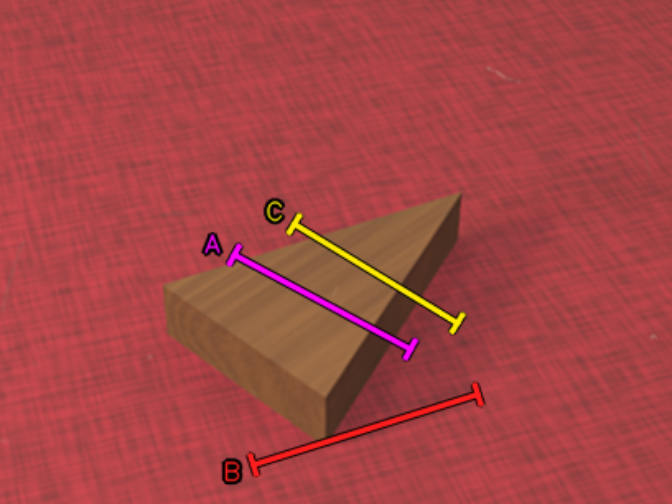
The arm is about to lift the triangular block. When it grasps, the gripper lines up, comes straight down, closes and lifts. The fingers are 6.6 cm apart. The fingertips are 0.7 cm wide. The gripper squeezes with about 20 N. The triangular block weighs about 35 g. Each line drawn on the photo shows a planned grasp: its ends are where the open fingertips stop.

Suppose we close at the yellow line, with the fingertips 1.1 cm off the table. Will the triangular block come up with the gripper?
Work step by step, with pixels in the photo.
Open fingertips: (294, 224) and (457, 323)
Way in: clear.
The fingers overlap it by 0.8 cm from their tips.
Width at the pads: 2.9 cm
Once gripped, the pads press on it about 20° from head-on.
Weight: about 35 g
Center of mass: (320, 310), 2.3 cm horizontally from the middle of where it's gripped
The pads can hold that.
Answer: Yes.
